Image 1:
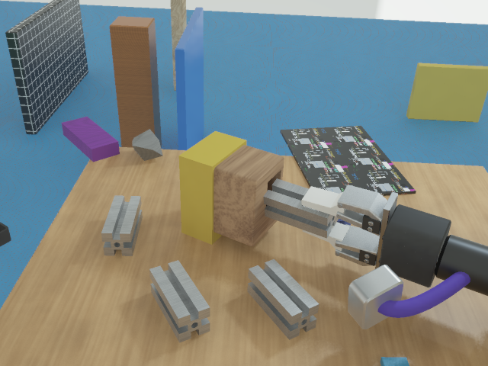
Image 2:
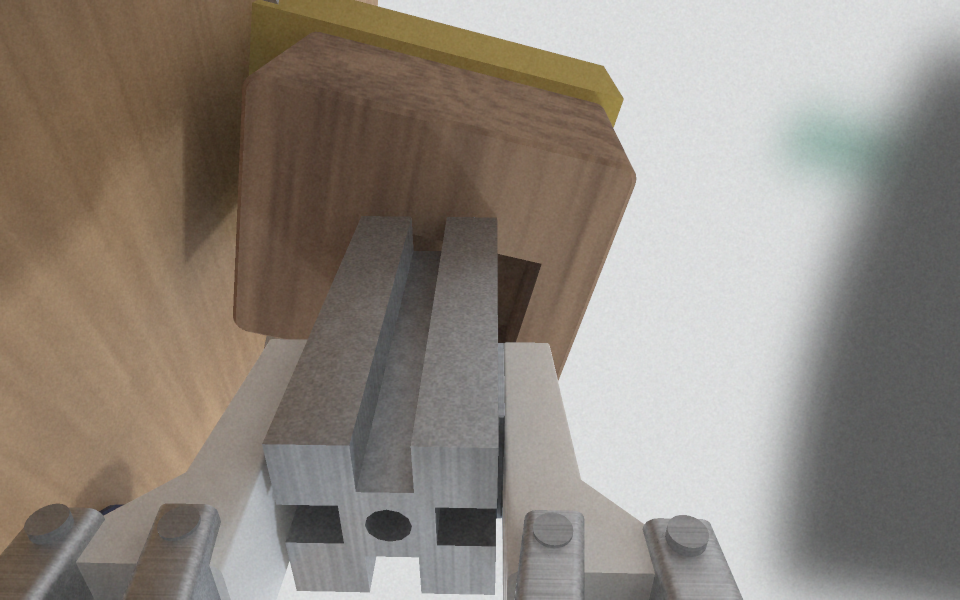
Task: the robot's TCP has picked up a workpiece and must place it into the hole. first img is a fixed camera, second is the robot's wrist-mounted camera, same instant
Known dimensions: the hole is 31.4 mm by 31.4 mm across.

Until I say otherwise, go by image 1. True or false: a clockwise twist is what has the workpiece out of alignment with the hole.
False
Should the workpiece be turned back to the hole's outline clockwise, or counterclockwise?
clockwise
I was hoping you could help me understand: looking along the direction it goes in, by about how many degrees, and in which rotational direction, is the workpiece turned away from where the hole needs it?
13° counterclockwise
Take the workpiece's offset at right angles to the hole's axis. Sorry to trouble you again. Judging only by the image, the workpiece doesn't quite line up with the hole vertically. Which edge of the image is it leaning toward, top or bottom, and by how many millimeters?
Bottom, 10 mm
